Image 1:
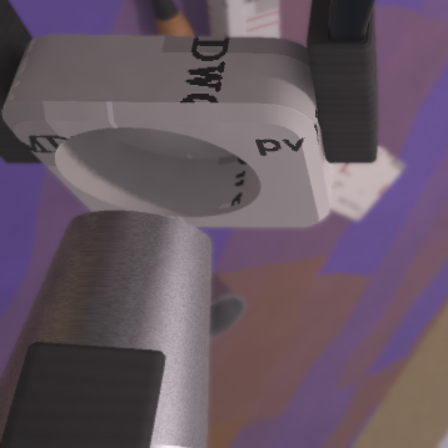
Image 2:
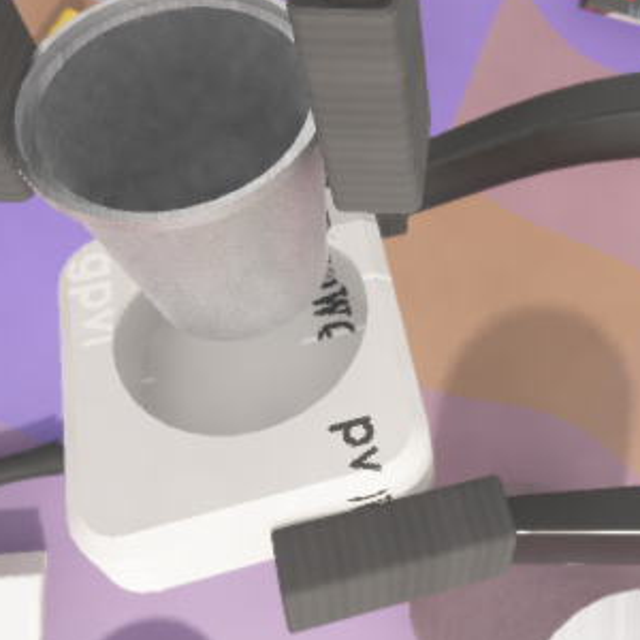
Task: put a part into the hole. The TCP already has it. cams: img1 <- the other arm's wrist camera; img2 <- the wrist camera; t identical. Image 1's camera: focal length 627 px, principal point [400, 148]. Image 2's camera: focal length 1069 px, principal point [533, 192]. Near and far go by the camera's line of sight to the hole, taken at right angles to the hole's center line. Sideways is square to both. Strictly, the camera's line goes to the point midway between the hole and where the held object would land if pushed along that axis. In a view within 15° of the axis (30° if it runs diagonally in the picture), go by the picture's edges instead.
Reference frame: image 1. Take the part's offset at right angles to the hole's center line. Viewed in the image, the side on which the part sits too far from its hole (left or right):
Left
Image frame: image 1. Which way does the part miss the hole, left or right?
left
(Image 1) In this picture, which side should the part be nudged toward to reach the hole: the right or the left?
It should be nudged toward the right.
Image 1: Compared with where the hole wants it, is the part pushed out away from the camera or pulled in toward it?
Pulled in
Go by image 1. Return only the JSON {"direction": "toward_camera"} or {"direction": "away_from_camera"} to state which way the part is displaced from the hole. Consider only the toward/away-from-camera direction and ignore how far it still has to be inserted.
{"direction": "toward_camera"}
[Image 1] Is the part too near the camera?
Yes
